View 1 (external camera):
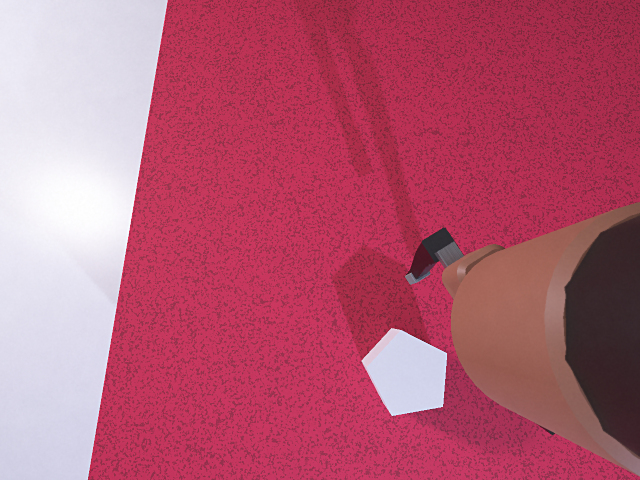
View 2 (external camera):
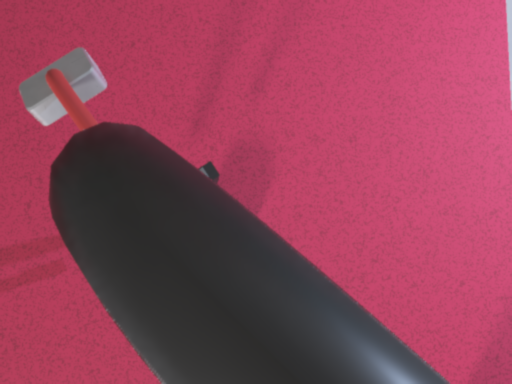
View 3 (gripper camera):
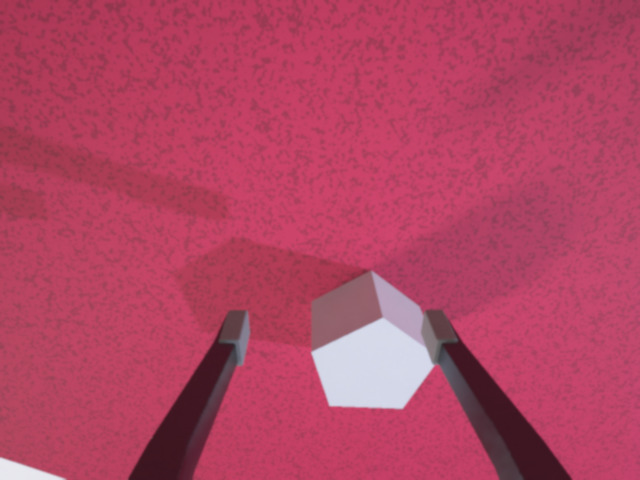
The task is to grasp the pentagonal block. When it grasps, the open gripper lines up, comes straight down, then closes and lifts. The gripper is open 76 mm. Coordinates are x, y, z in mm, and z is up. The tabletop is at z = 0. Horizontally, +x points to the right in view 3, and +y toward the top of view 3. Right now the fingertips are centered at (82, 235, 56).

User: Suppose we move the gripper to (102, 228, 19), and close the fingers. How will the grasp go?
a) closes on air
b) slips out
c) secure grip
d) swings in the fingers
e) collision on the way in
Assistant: b
